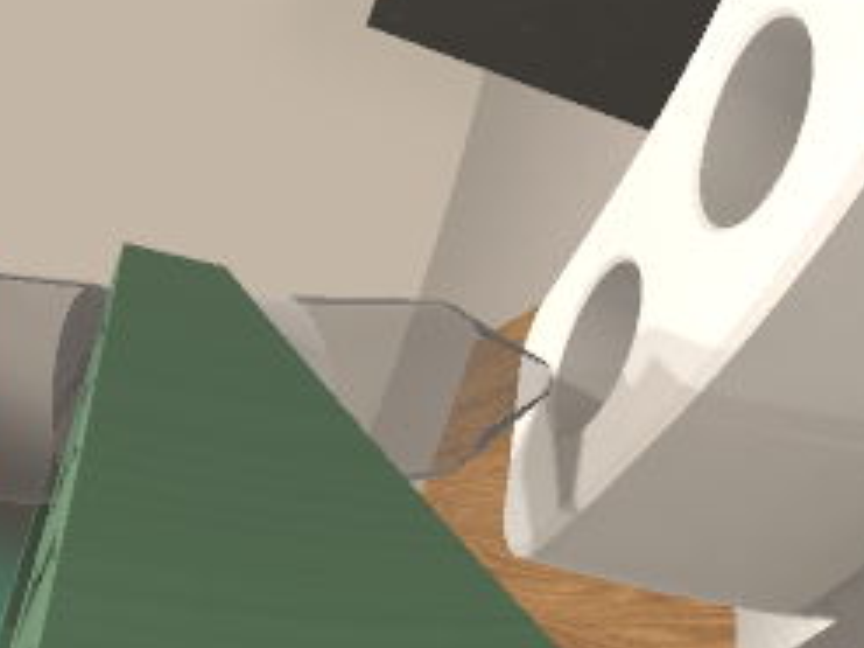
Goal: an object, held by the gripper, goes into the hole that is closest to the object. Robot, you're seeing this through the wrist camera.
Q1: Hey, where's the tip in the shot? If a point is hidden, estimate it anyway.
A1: [537, 379]
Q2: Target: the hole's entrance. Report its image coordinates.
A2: [592, 345]
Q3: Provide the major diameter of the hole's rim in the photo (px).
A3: 185 px
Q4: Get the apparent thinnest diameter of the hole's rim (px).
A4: 64 px
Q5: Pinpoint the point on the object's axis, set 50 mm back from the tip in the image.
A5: [248, 395]
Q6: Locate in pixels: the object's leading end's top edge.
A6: [541, 359]
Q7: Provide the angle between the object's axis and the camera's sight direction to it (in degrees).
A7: 42°
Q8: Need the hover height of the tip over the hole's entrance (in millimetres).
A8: 2.8 mm
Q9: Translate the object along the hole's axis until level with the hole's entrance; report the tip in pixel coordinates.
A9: [553, 384]
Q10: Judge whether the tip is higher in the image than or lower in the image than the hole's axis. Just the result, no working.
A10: Lower
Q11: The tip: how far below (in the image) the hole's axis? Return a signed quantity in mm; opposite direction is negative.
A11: 7.0
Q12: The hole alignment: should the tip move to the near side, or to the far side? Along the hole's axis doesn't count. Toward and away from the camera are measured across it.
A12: Near side
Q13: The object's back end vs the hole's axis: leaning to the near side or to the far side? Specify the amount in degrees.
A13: Near side, 32°
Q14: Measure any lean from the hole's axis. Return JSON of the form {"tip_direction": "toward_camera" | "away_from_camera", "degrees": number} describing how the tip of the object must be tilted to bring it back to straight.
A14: {"tip_direction": "toward_camera", "degrees": 32}
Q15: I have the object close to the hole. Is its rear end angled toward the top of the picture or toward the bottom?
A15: Bottom
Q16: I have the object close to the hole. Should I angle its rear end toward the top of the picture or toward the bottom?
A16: Top
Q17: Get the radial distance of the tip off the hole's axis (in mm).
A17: 11.8 mm
